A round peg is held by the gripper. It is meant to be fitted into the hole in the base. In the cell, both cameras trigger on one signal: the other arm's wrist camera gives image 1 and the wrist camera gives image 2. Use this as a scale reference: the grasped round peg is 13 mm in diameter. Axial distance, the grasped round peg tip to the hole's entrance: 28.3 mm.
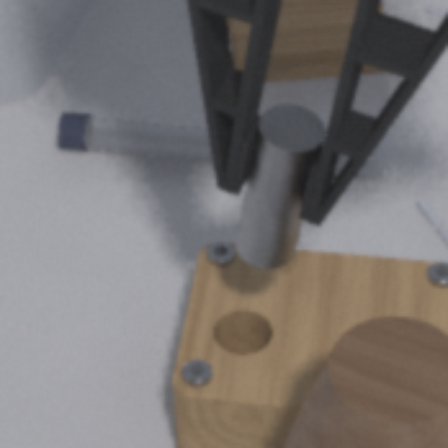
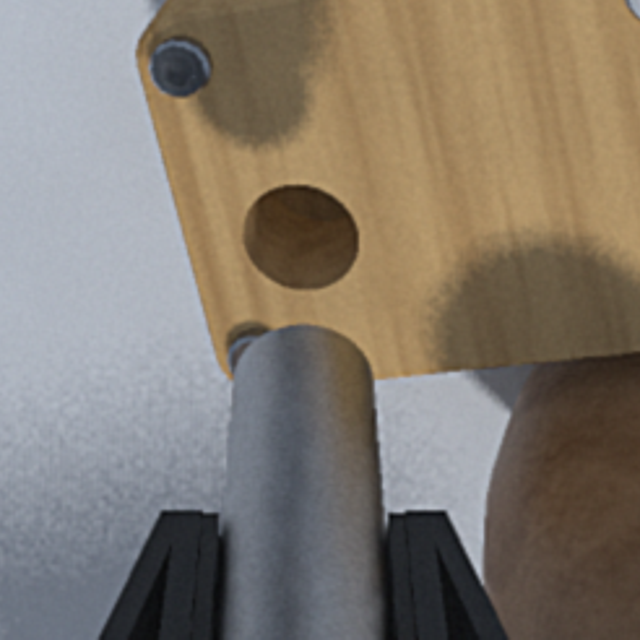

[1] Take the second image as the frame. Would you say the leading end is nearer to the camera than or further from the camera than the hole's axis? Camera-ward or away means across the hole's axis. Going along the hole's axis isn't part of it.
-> nearer
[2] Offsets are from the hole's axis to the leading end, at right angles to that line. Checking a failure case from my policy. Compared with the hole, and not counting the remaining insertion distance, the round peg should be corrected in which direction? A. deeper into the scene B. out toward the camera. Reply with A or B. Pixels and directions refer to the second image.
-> A
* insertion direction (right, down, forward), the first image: [0.05, 0.69, 0.72]
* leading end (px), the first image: (265, 245)
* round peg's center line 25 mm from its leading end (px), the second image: (303, 606)
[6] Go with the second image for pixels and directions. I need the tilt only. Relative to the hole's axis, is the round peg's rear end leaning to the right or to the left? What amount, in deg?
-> right, 9 degrees
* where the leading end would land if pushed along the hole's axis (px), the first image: (264, 332)
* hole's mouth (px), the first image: (243, 332)
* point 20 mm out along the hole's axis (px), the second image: (269, 343)
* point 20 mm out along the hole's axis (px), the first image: (242, 271)
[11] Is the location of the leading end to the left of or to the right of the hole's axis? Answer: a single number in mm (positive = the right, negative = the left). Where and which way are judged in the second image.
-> 4.2
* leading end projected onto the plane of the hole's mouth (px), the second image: (341, 228)
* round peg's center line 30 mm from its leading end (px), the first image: (287, 148)
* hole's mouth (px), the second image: (300, 237)
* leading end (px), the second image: (303, 385)
